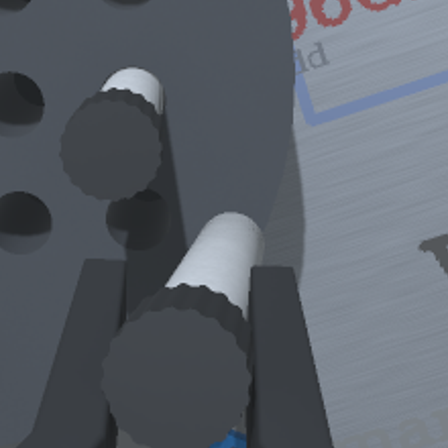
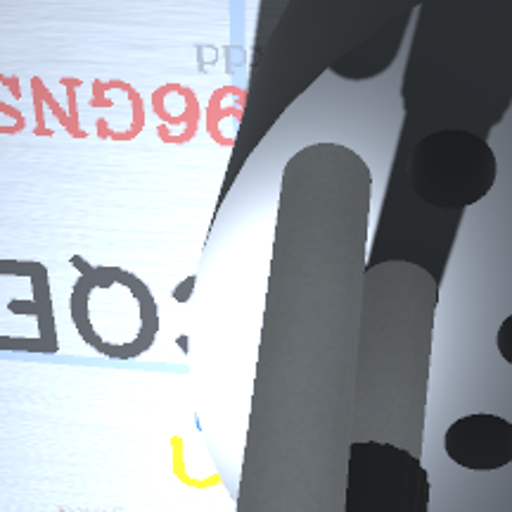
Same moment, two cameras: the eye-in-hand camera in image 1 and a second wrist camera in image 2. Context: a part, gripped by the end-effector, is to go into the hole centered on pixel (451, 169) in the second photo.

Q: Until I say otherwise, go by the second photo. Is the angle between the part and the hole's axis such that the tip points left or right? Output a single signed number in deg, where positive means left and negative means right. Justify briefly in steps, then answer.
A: Tip at (327,175)
50 mm back along its center line: (293,487)
If it were straight, that would be at (273,440)
The difference has a component of 23.6 px right
At about 9.68 px/mm, that's 23.6 / 9.68 = 2.4 mm
Its rear end leans asin(2.4 / 50) = 3° that way, so its tip points left
Answer: 3

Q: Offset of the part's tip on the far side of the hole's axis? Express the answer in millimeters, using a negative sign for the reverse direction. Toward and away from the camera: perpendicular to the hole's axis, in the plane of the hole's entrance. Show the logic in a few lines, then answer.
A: The second photo: tip at (327,175), hole at (451,169)
The first photo: tip at (231,244), hole at (138,218)
Let g be the gap along the axis, d the offset away from the second photo's camera, and s the offset to the right in the second photo
s ≈ -15.8 mm
In the second photo it looks 1.6 mm out along the axis: 0.52 g + 0.85 d + 0.07 s = 1.6
In the first photo it looks 0.8 mm out along the axis: 0.23 g - 0.87 d + 0.44 s = 0.8
Solving: g = 13.8 mm, d = -5.3 mm
Answer: -5.3

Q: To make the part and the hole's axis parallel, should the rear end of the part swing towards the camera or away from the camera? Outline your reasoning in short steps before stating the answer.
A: If it were straight, the part would be seen about 32° from end-on
It's seen about 39° from end-on
Its rear end leans 39 - 32 = 7° away from the camera, so its tip points towards the camera
Answer: towards

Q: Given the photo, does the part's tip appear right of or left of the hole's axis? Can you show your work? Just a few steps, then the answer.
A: Tip at (327,175), hole at (451,169)
Gap along the axis ≈ 13.8 mm
Pushed straight in, it lands at (338,119)
Its miss has a component of 118.8 px left
Scale that way ≈ 7.5 px/mm
Offset = 118.8 / 7.5 = 15.8 mm
Answer: left
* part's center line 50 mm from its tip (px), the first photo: (210,295)
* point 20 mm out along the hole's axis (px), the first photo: (132,246)
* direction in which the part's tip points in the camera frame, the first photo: [0.12, -0.11, 0.99]
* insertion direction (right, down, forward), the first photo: [0.04, -0.22, 0.97]
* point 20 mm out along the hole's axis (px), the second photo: (443,255)
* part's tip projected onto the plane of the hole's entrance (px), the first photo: (229,225)

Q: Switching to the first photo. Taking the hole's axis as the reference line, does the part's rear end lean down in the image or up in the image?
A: up

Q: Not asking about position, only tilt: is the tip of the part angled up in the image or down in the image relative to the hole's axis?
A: down
